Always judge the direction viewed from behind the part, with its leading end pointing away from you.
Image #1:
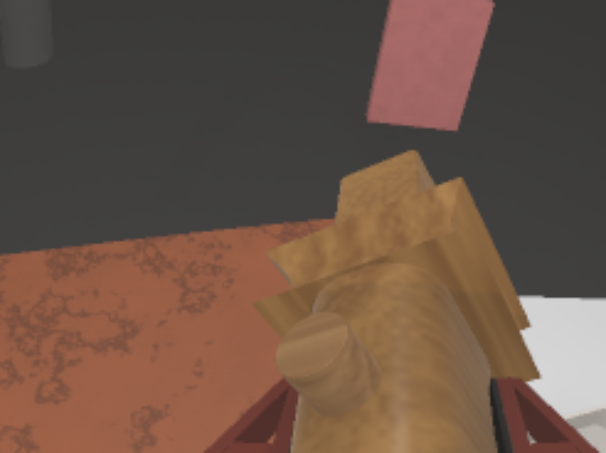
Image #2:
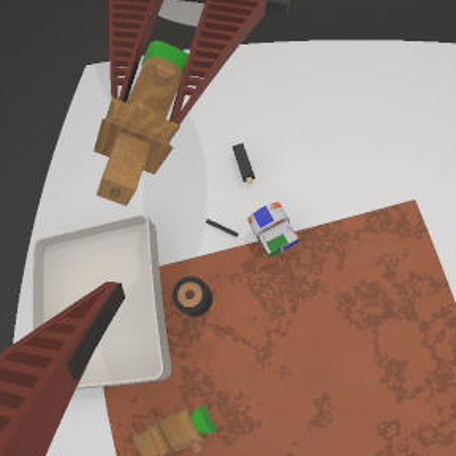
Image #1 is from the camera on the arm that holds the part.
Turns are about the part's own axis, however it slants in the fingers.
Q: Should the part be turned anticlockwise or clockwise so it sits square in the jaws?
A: clockwise
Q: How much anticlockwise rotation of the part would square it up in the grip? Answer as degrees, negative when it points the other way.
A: -25
